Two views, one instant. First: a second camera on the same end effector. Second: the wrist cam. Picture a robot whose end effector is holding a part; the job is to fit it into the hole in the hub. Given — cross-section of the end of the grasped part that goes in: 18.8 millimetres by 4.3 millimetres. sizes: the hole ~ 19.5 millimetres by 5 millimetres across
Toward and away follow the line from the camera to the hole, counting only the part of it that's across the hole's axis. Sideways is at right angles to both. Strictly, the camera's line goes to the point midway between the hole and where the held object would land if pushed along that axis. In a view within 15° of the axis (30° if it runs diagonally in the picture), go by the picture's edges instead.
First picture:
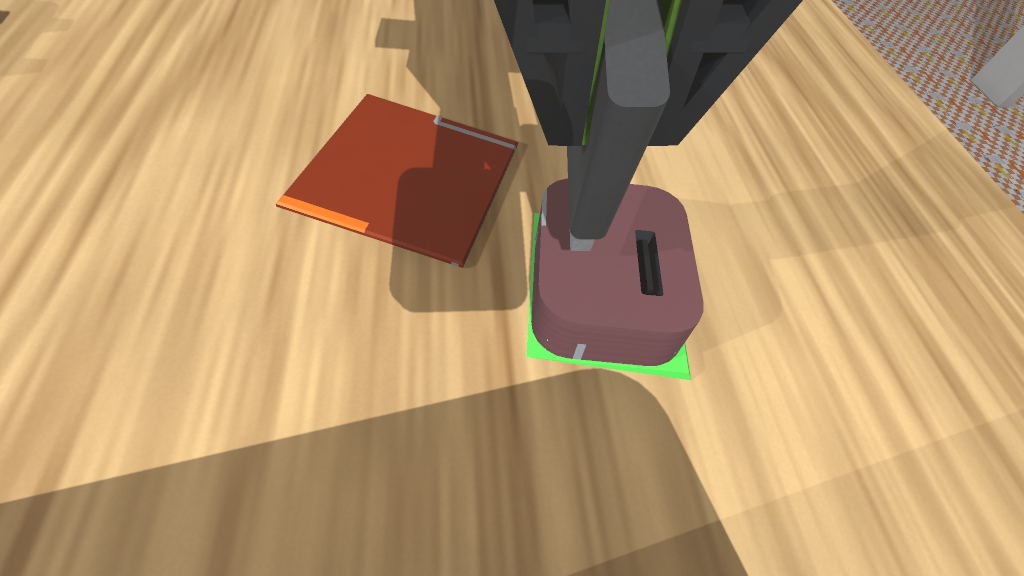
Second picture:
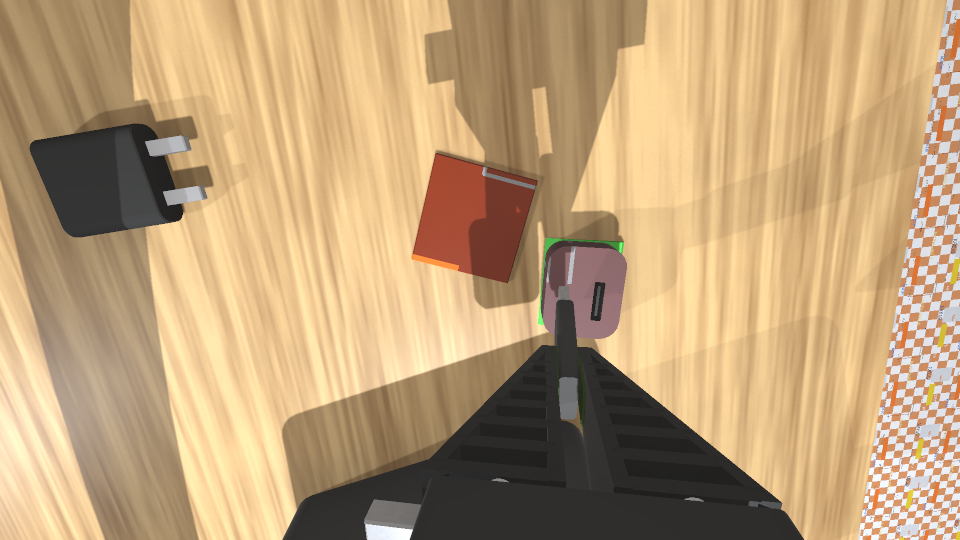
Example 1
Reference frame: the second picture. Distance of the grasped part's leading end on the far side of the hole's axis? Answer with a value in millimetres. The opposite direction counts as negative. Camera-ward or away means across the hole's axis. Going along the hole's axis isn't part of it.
-11.8
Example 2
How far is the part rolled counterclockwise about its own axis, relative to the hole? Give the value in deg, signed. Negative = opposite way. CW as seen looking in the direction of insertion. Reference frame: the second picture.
5
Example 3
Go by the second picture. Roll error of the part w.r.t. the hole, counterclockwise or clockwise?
counterclockwise
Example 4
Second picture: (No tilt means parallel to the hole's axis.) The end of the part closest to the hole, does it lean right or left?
It leans right.
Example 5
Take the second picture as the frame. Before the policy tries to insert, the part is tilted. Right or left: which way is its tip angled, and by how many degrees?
Right, 13 degrees
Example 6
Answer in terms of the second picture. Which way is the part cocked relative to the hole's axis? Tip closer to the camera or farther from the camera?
closer
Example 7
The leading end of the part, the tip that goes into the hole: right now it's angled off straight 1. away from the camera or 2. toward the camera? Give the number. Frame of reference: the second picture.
2
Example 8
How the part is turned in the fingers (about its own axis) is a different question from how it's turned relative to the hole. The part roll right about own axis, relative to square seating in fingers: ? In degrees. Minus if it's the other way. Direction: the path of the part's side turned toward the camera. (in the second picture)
0
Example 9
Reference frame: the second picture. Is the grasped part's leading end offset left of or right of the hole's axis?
left
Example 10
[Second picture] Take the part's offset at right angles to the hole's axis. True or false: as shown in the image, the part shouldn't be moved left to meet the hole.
True
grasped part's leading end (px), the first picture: [578, 210]
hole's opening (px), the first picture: [648, 261]
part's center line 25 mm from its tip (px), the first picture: [597, 148]
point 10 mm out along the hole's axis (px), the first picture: [662, 232]
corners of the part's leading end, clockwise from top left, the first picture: [567, 171], [587, 171], [590, 251], [570, 251]
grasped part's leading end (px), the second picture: [562, 302]
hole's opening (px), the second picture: [597, 301]
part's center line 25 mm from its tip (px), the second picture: [564, 342]
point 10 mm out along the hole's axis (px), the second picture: [602, 308]
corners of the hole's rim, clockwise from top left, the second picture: [595, 281], [605, 282], [600, 321], [590, 320]
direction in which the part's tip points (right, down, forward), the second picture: [0.13, -0.57, 0.81]
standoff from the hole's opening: 11.5 mm
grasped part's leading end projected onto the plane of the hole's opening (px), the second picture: [559, 294]
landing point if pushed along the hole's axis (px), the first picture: [569, 245]
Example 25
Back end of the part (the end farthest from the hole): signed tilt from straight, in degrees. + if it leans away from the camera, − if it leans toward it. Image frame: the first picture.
-21°
